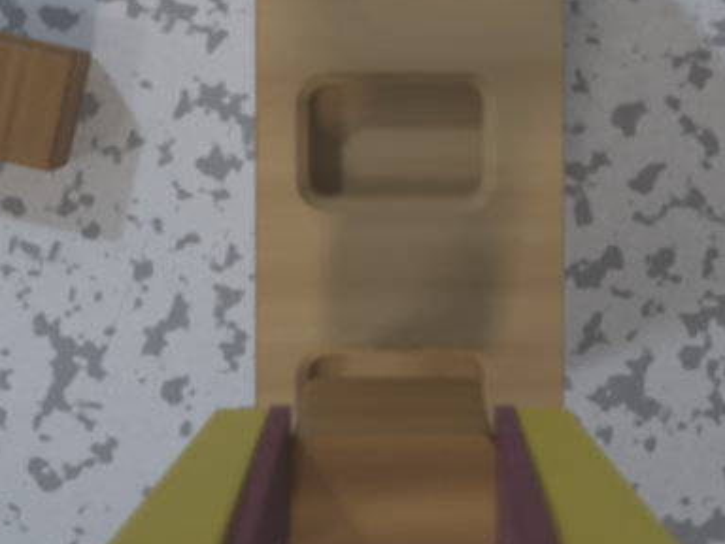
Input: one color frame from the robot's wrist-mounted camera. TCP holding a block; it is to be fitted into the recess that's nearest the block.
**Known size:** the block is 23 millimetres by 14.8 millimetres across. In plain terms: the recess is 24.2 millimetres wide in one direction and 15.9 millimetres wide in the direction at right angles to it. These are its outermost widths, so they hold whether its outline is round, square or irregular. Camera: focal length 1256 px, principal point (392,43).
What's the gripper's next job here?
It's lined up and straight, so push it straight in.

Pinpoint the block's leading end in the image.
(392,433)

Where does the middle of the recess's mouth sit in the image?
(396,415)

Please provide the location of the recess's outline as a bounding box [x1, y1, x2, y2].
[307, 356, 485, 474]

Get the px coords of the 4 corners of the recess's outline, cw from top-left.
(307,356), (485,356), (485,474), (307,474)

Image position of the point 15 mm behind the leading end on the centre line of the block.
(392,473)

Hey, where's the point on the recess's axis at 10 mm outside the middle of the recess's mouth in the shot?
(396,438)

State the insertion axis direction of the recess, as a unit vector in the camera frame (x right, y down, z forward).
[0.00, 0.00, 1.00]

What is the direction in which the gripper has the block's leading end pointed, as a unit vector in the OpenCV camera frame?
[0.00, 0.00, 1.00]
